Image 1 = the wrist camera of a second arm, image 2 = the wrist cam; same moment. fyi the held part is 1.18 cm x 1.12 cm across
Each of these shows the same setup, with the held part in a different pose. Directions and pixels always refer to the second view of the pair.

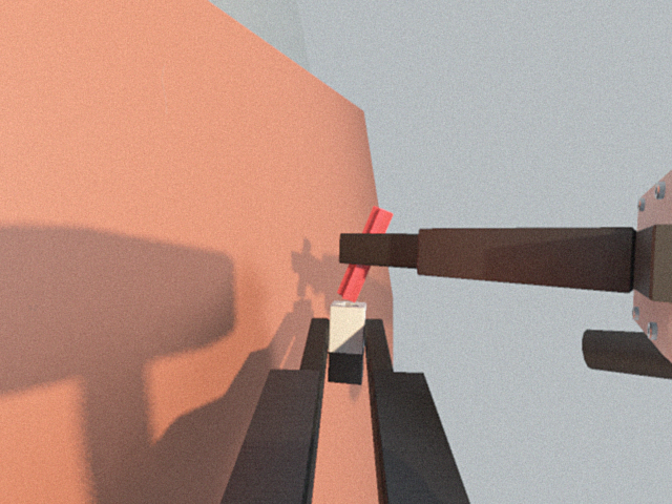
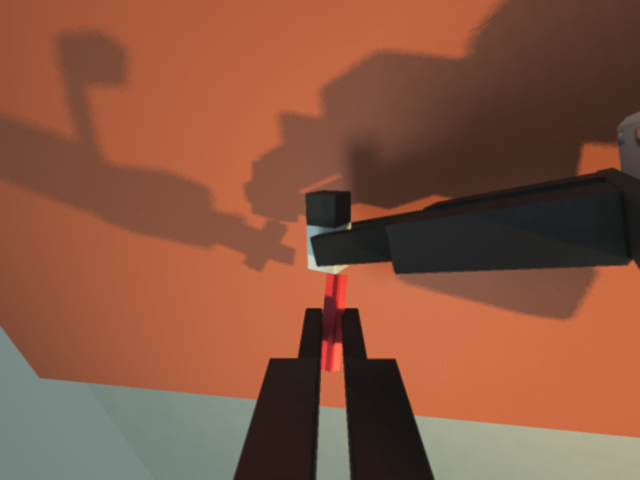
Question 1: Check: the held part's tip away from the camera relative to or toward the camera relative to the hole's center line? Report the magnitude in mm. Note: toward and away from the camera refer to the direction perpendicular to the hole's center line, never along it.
1.6 mm toward
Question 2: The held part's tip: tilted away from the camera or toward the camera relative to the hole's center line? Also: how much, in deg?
21° away
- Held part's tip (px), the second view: (336, 274)
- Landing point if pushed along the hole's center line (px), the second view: (336, 266)
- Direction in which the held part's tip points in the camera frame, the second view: [0.10, -0.99, 0.10]

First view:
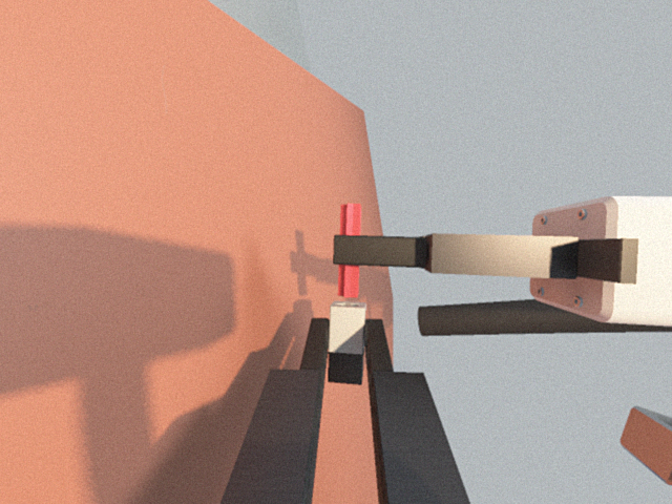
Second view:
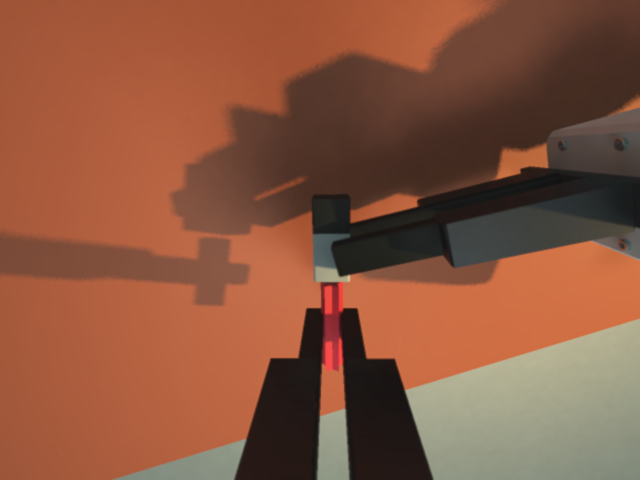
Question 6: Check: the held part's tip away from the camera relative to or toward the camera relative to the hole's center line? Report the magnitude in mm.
0.0 mm
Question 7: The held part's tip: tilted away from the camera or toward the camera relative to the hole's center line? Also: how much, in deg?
0°
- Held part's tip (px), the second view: (331, 282)
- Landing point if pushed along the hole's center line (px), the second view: (331, 274)
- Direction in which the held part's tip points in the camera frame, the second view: [-0.02, -0.97, -0.26]

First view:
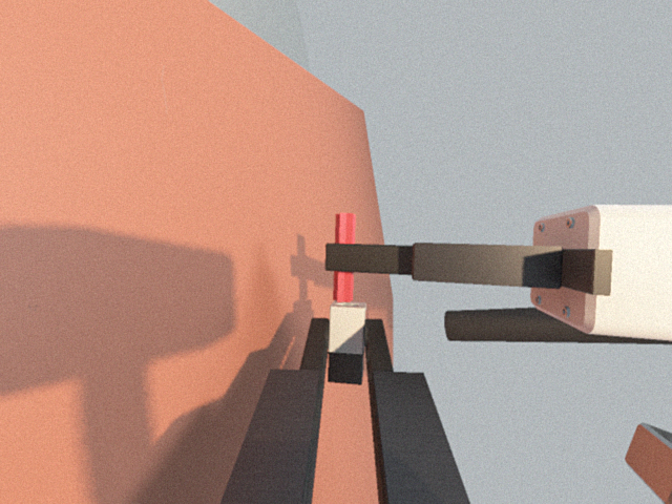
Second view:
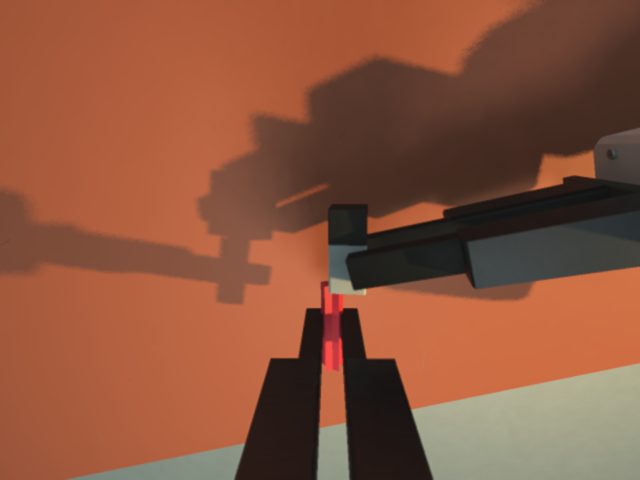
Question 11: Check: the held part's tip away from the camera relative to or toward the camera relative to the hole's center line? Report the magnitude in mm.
4.8 mm away
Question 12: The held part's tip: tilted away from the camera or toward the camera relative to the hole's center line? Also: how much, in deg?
0°
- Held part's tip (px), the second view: (331, 282)
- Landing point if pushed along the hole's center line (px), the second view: (331, 282)
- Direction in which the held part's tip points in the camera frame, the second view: [-0.02, -0.97, -0.26]
